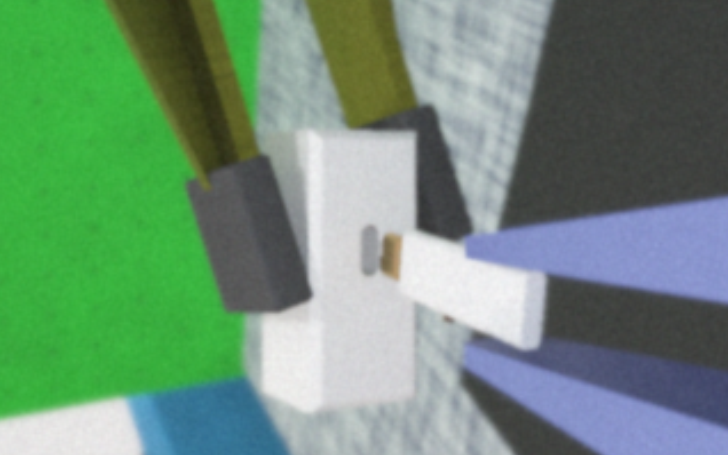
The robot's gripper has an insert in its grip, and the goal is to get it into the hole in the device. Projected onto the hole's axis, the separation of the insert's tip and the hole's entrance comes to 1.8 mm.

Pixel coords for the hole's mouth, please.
(370, 250)
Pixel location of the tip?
(387, 253)
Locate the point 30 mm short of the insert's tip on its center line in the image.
(525, 308)
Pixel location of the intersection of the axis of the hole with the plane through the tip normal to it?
(377, 251)
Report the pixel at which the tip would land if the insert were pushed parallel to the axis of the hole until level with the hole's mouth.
(380, 252)
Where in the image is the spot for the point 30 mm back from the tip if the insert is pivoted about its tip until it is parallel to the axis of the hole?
(534, 274)
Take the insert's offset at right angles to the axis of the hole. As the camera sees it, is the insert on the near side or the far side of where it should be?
the far side
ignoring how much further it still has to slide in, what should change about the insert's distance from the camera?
make it closer
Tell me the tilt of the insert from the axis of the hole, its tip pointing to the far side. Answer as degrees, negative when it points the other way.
1
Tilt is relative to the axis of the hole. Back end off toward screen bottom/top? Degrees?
Toward screen bottom, 8°
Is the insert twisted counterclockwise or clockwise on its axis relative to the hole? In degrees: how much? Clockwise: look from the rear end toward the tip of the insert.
0°
